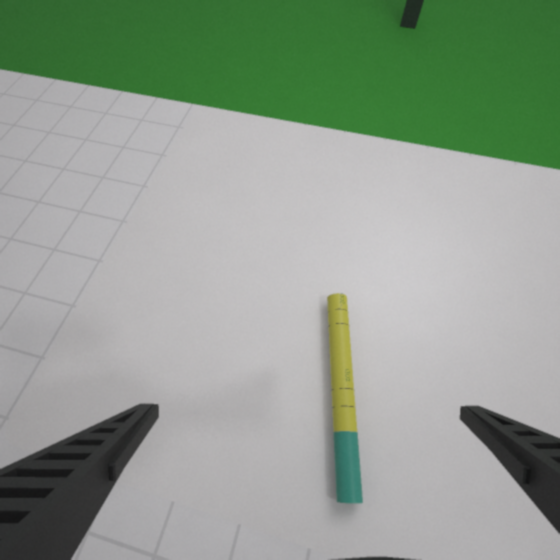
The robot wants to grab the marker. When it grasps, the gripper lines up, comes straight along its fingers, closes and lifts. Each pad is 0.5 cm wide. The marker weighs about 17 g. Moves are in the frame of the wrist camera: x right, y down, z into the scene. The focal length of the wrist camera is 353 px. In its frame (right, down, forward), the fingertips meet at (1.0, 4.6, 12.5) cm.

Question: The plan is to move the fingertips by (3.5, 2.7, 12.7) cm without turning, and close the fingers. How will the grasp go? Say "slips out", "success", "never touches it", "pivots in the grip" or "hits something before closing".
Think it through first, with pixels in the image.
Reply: Open fingertips: (268, 382) and (417, 382)
Their height above the table: 0.9 cm
Way in: clear.
The fingers overlap it by 1.0 cm from their tips.
Width at the pads: 1.5 cm
Once gripped, the pads press on it head-on.
Weight: about 17 g
Center of mass: (342, 387)
The pads can hold that.
Answer: success

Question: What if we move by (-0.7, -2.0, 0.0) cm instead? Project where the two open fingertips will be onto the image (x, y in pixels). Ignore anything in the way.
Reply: (138, 354) and (438, 355)

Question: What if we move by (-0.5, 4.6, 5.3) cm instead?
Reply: (185, 463) and (395, 465)
